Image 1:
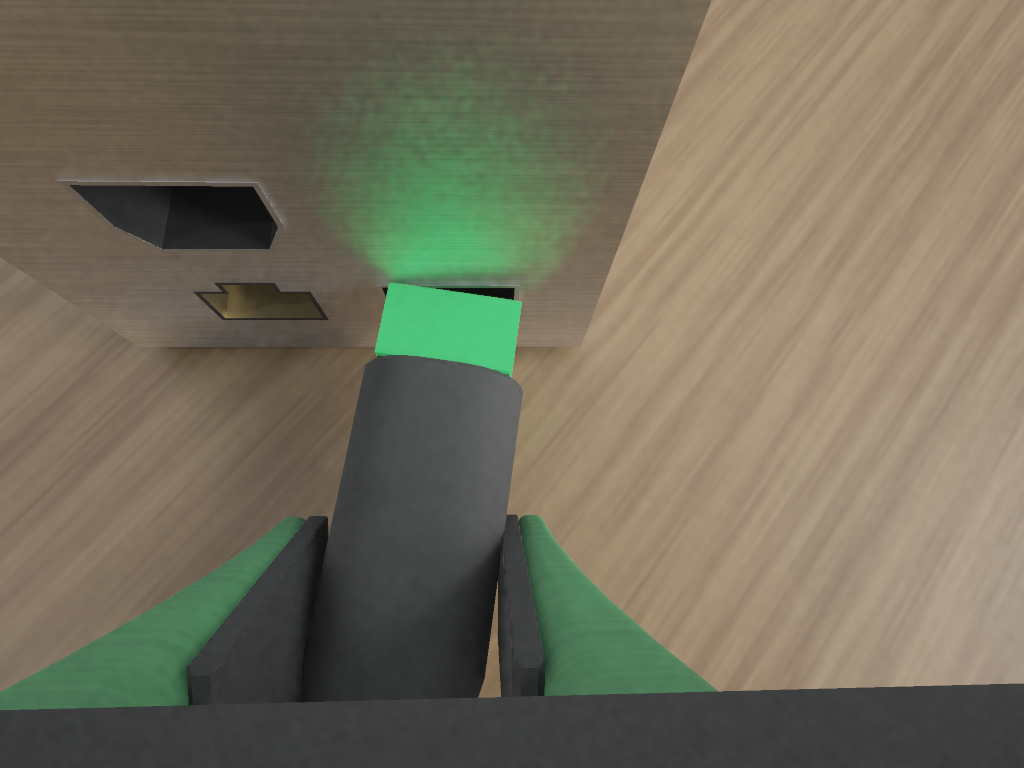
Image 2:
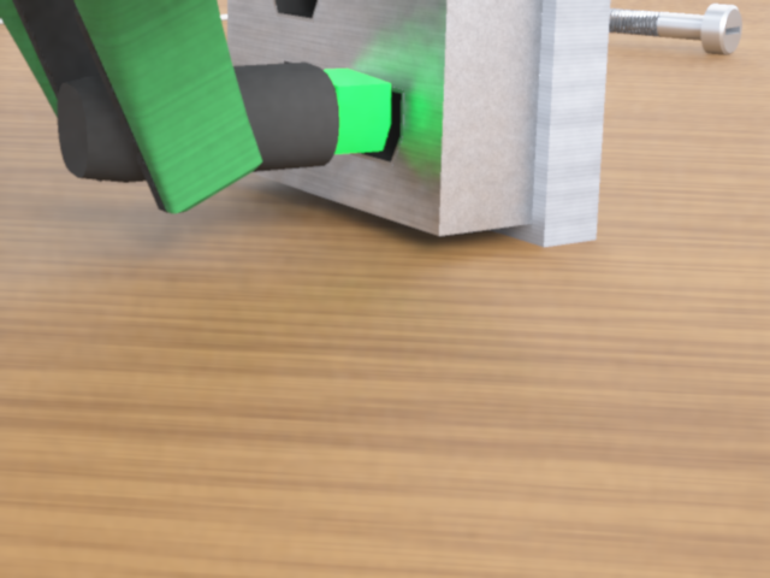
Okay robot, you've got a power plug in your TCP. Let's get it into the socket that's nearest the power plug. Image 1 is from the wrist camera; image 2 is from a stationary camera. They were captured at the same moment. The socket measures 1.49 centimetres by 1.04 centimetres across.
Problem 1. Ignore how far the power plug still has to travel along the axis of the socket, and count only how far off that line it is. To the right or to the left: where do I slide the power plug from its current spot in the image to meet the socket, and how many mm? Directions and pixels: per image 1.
To the left, 0.7 mm

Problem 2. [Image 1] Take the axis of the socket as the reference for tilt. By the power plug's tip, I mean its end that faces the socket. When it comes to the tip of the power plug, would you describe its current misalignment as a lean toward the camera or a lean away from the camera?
Toward

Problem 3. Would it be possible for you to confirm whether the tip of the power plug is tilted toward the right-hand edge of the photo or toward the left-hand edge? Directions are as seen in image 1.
It is tilted toward the right-hand edge.

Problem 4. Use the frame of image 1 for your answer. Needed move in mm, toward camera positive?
-2.0 mm

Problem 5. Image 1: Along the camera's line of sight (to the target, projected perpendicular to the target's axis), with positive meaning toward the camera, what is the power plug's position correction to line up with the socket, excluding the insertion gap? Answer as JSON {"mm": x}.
{"mm": -2.0}
